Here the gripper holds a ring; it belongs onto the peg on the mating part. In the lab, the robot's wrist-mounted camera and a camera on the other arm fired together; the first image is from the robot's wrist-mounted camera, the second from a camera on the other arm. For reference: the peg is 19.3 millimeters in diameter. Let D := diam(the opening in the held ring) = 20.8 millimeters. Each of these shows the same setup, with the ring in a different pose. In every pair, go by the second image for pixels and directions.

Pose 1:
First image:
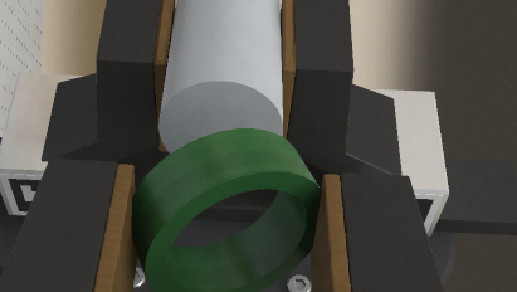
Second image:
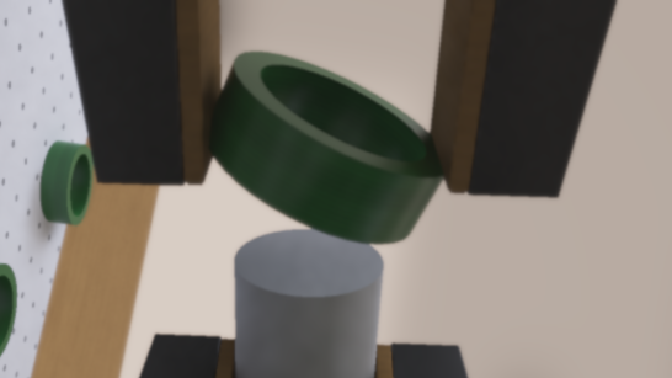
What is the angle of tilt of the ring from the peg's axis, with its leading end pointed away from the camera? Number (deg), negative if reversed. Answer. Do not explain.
2
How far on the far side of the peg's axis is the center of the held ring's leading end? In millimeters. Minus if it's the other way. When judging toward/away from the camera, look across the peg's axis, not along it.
-2.5

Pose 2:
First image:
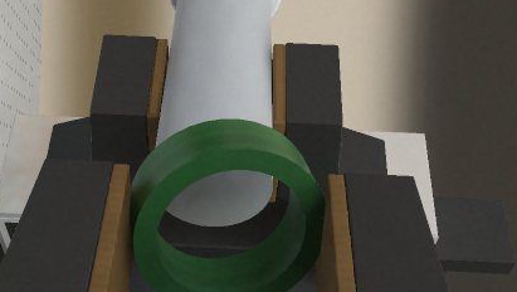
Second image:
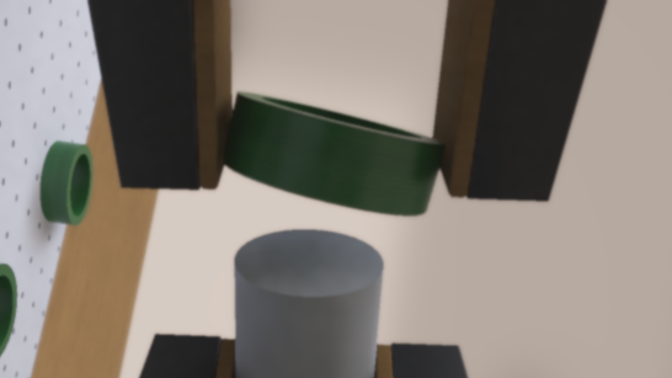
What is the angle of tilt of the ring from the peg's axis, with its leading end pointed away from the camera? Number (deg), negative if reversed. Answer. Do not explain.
-14
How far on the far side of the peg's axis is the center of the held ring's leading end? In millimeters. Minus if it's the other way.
5.2
